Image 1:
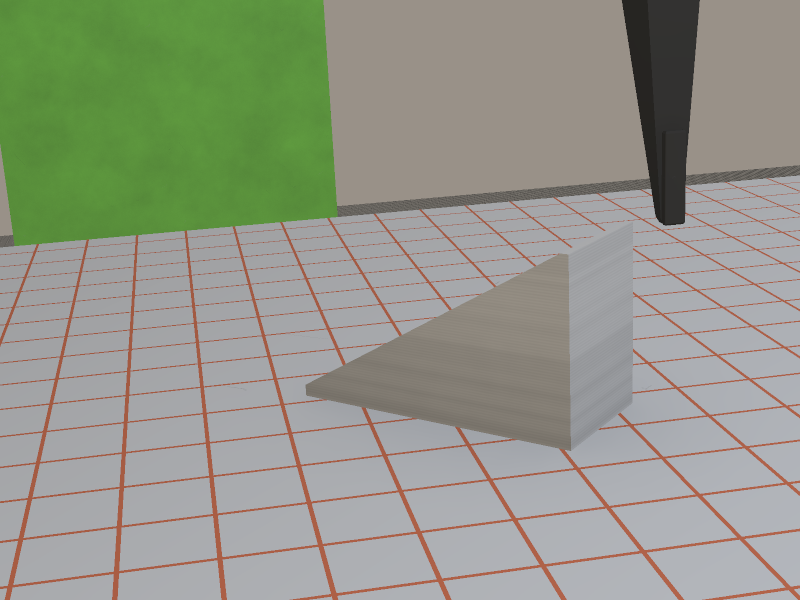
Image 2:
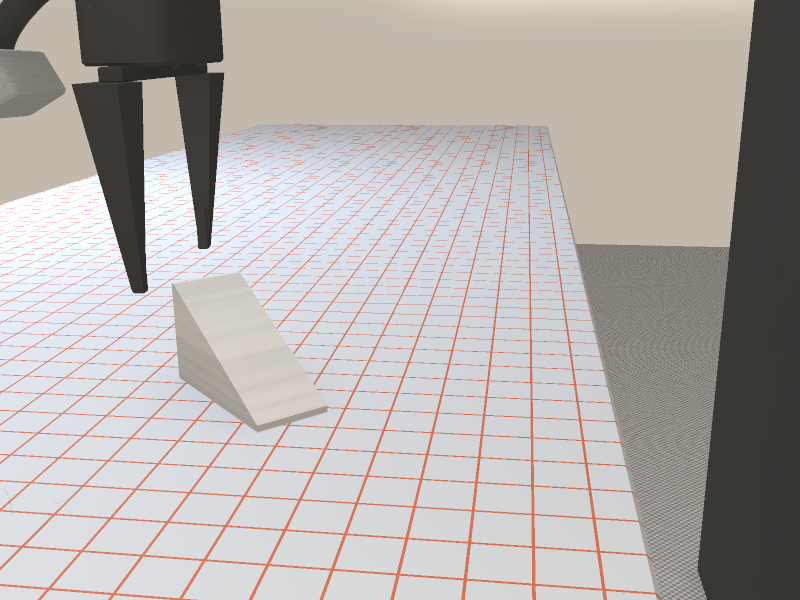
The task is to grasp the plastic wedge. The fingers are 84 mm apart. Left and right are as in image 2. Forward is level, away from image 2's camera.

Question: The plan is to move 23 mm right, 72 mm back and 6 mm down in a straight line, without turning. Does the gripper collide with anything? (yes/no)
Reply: yes
